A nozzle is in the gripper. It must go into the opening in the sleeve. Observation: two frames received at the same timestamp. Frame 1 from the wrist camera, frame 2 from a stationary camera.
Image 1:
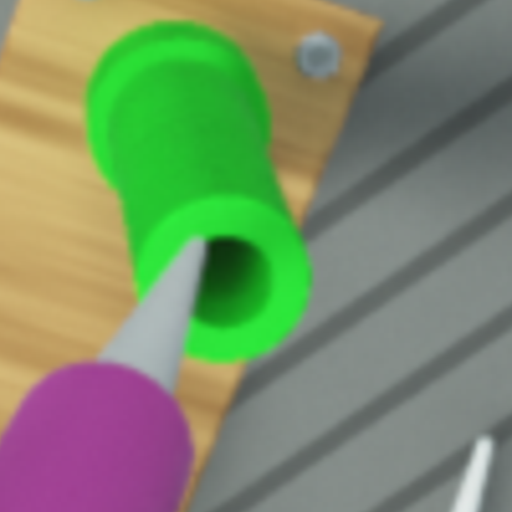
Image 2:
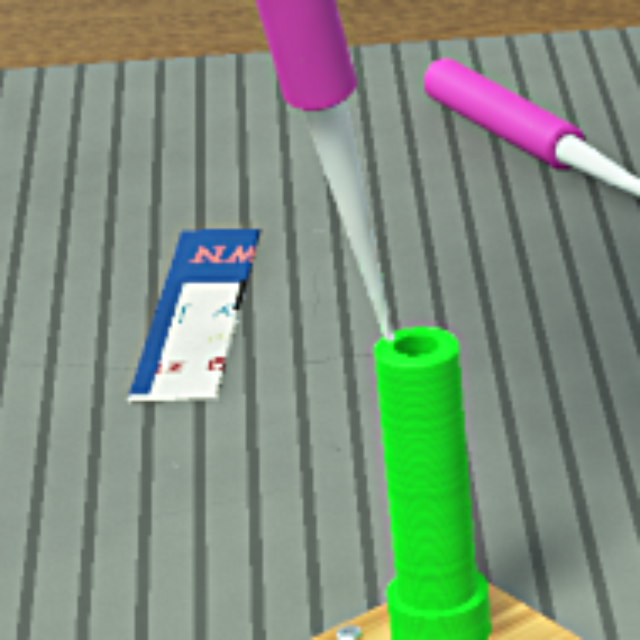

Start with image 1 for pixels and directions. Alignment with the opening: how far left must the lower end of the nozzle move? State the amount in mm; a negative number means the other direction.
-1.5

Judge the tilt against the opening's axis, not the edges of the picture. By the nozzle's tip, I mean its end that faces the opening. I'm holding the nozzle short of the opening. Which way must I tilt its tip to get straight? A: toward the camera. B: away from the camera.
A

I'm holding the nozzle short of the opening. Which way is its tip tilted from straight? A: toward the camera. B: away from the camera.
B

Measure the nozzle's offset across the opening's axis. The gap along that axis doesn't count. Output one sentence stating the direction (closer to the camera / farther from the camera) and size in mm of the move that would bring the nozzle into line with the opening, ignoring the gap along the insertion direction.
Move it 4.3 mm farther from the camera.

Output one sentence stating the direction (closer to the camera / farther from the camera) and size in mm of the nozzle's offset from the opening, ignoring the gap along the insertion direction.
The nozzle is 4.3 mm closer to the camera.
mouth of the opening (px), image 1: (224, 282)
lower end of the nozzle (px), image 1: (196, 246)
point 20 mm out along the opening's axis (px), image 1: (247, 362)
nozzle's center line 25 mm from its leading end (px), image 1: (155, 333)
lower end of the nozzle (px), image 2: (389, 338)
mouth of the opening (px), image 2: (416, 345)
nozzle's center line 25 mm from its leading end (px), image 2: (357, 221)
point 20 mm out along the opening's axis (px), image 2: (407, 242)
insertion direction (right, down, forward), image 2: [-0.01, 0.86, 0.52]
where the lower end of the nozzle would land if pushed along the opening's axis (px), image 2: (390, 347)
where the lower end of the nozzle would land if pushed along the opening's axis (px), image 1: (194, 240)
